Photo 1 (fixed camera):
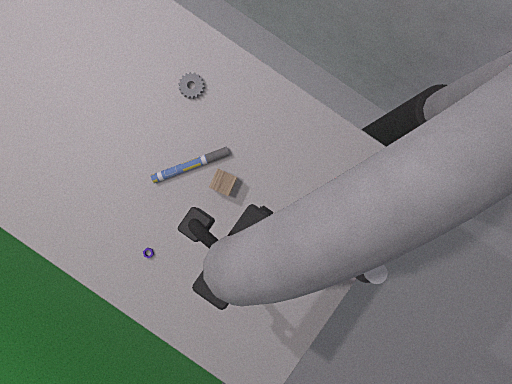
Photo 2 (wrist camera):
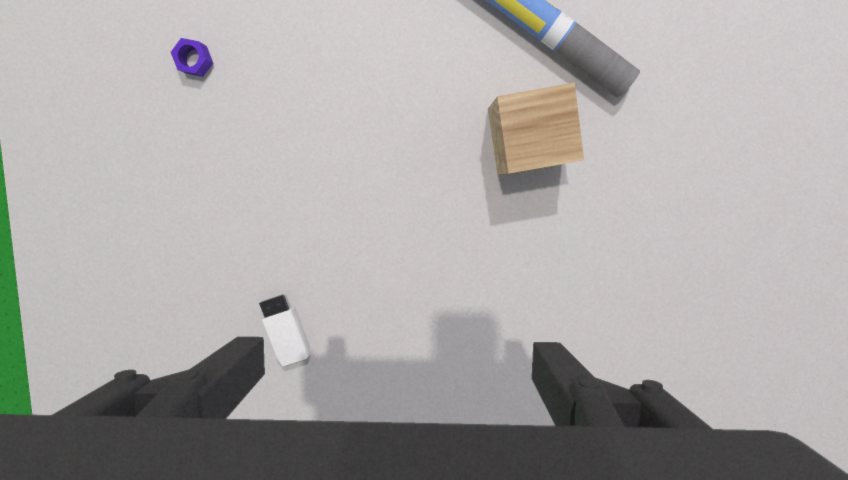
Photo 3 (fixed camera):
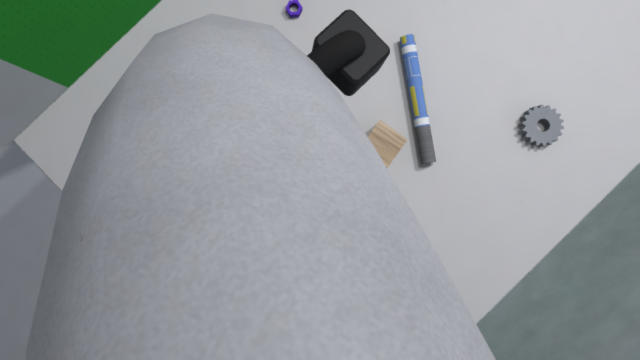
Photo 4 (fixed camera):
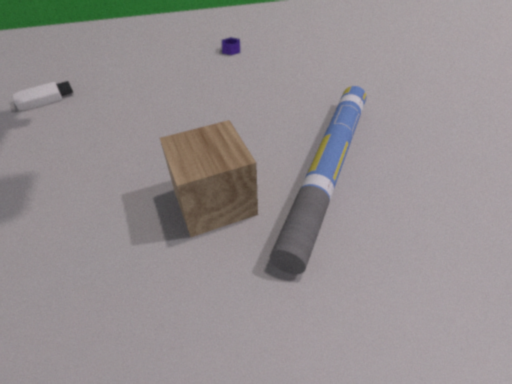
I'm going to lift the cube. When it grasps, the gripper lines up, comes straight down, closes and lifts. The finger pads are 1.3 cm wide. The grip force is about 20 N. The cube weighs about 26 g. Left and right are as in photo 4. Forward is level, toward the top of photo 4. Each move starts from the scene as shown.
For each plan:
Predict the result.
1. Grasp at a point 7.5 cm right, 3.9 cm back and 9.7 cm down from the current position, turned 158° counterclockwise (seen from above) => It slips out as the fingers close.
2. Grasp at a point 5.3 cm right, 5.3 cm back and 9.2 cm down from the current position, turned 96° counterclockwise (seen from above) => A finger hits the cube on the way in.
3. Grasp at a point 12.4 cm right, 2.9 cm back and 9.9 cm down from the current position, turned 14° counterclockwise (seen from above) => A finger hits the marker on the way in.
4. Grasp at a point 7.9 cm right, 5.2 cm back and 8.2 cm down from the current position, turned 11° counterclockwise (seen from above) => It's held firmly, and lifts cleanly.
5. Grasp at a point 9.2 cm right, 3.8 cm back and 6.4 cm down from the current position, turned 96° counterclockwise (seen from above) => The fingers miss it, and close on air.
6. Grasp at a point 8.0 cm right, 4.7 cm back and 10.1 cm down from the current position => It's held firmly, and lifts cleanly.
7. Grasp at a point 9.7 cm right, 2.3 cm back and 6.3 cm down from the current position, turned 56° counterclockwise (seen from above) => The fingers miss it, and close on air.
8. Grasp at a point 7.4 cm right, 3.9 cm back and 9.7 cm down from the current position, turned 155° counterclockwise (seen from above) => It slips out as the fingers close.
